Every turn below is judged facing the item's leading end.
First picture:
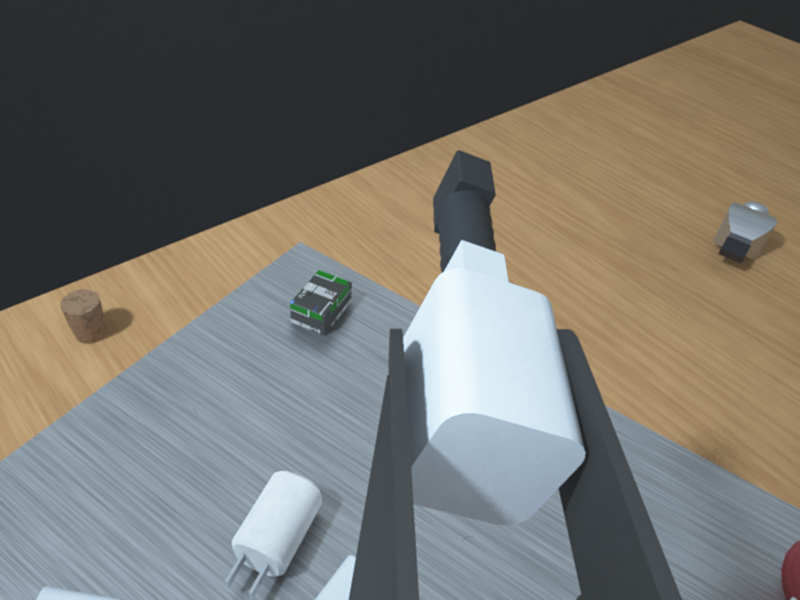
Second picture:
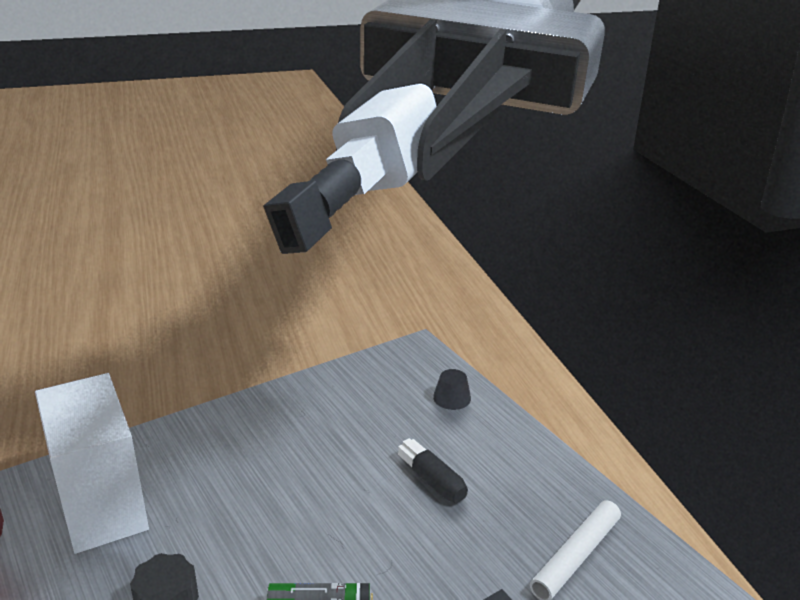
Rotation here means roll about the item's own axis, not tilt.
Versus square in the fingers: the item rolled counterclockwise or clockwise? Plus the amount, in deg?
Counterclockwise, 20 degrees

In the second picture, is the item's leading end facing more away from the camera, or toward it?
Toward
